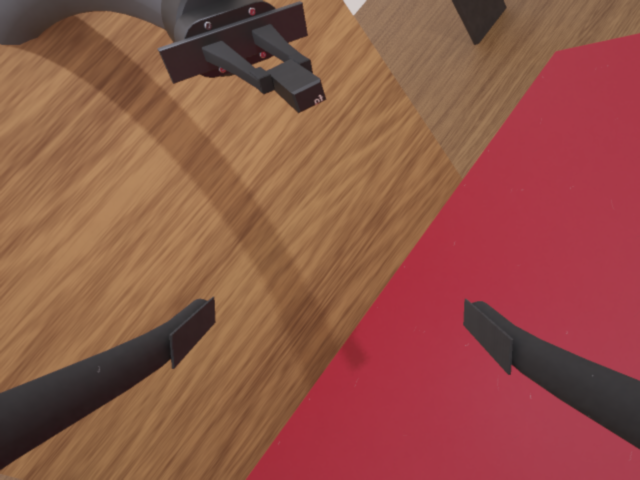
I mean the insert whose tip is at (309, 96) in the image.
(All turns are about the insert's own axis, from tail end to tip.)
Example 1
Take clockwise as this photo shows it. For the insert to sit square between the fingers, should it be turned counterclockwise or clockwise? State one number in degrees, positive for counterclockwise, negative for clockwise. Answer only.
-6
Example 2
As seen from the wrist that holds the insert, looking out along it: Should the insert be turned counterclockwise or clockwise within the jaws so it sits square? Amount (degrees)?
6° counterclockwise
